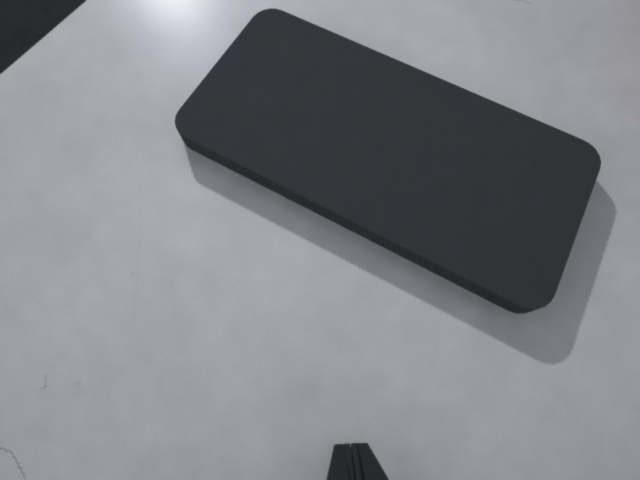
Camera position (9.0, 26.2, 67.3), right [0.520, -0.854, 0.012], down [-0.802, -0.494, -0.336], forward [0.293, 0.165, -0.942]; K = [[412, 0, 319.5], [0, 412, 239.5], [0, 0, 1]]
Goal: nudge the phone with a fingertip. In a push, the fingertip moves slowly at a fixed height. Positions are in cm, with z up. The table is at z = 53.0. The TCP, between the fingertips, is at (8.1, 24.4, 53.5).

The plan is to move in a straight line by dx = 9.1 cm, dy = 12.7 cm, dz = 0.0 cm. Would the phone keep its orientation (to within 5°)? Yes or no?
No
